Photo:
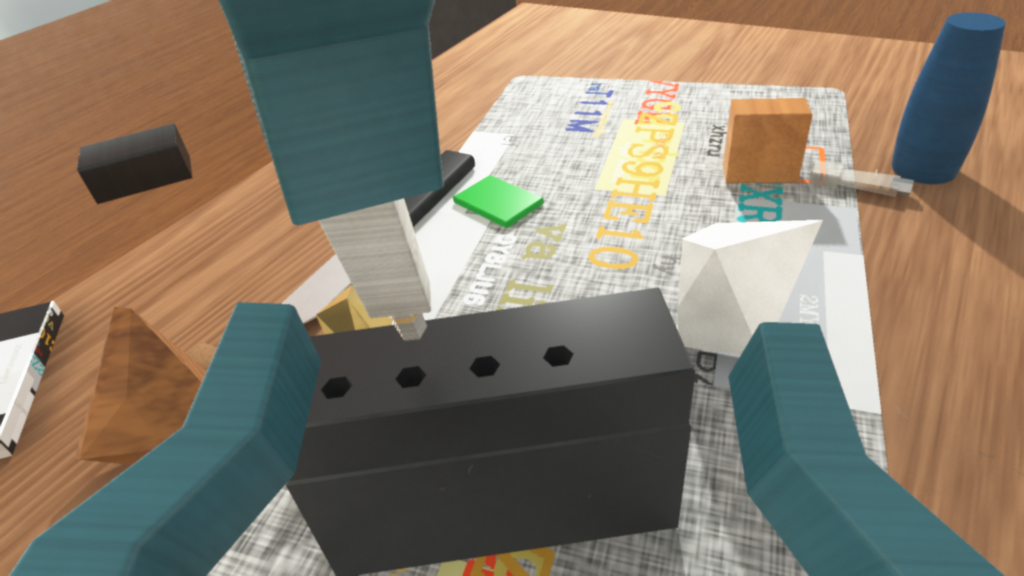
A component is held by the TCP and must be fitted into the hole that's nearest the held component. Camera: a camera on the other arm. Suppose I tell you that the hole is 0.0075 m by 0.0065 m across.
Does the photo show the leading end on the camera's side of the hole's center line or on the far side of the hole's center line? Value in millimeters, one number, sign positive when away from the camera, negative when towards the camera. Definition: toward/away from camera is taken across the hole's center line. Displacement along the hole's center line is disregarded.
4.8
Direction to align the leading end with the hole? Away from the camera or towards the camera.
Towards
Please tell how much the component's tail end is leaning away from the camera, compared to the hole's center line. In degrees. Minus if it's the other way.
-21
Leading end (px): [412, 328]
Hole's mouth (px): [410, 376]
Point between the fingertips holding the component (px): [344, 153]
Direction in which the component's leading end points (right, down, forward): [0.04, 0.48, 0.88]
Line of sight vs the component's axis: 27°
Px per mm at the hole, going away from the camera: 3.0
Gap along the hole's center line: 10.5 mm
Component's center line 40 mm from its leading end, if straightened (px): [372, 180]
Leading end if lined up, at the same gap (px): [401, 345]
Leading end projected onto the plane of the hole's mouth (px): [420, 359]
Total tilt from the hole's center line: 21°
